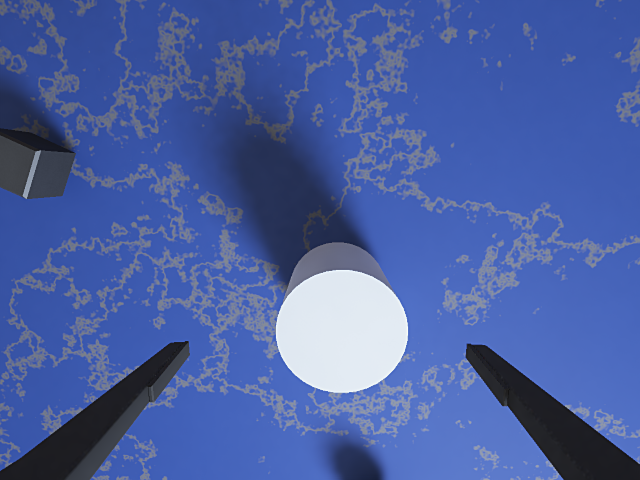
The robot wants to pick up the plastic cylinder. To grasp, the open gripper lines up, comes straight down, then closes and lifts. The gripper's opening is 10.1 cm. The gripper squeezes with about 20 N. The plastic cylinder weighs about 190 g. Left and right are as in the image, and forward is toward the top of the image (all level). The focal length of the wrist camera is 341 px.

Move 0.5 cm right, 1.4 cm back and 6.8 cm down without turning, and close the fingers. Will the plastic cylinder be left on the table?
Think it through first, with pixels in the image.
Open fingertips: [247, 311] and [425, 312]
Their height above the table: 3.5 cm
Way in: clear.
The fingers overlap it by 3.0 cm from their tips.
Width at the pads: 6.3 cm
Once gripped, the pads press on it head-on.
Weight: about 190 g
Center of mass: [339, 307], 0.2 cm horizontally from the middle of where it's gripped
The pads can hold that.
Answer: No
